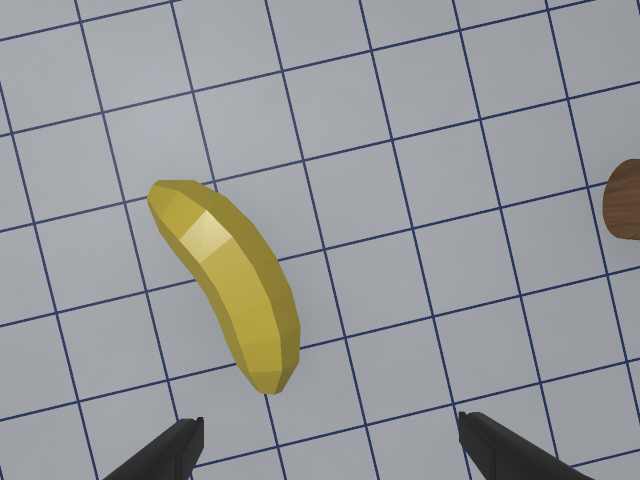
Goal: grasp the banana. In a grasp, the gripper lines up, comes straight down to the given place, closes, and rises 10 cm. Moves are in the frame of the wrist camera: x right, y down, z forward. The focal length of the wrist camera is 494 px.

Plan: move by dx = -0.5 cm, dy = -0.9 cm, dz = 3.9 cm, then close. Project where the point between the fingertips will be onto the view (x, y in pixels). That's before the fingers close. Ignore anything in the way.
[314, 362]

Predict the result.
It slips out as the fingers close.

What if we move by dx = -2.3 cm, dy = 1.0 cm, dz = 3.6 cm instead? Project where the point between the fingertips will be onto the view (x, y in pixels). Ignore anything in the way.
[263, 416]
